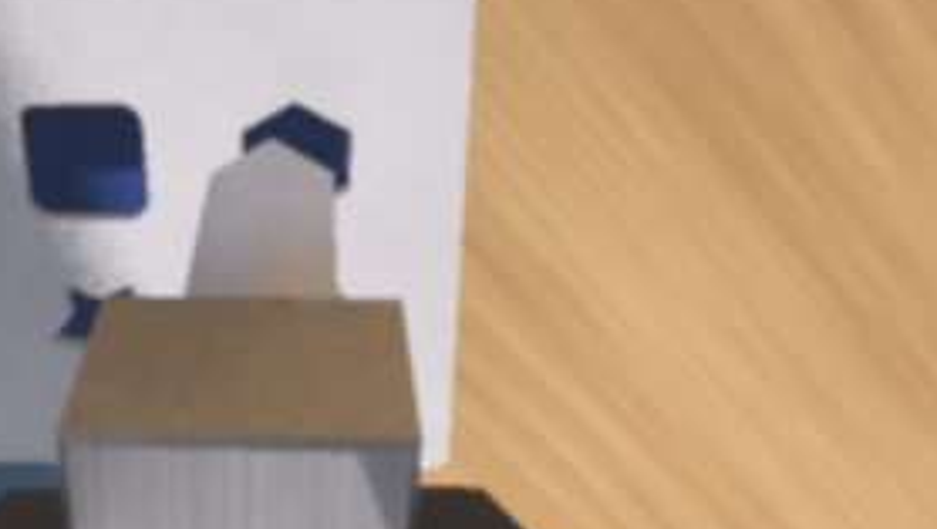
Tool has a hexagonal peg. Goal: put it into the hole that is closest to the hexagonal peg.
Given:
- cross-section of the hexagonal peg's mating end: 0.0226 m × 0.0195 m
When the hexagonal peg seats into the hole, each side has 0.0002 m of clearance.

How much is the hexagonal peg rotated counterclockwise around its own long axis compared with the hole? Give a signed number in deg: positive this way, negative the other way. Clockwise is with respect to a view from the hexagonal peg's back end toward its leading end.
-1
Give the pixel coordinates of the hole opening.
(295, 161)
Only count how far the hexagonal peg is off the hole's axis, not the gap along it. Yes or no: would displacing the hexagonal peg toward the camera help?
No
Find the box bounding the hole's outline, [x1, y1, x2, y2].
[239, 104, 351, 215]
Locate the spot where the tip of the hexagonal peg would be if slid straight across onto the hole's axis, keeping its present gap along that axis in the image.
(289, 232)
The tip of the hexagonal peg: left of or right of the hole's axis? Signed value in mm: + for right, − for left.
-3.3
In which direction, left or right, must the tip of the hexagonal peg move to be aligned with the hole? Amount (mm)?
3.3 mm right
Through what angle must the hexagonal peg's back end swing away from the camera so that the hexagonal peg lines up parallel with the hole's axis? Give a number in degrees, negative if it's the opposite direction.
6
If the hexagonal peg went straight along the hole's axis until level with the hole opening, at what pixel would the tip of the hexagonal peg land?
(279, 137)
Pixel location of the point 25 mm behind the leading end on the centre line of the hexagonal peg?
(266, 266)
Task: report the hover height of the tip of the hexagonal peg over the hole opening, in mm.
27.7
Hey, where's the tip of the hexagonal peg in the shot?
(271, 206)
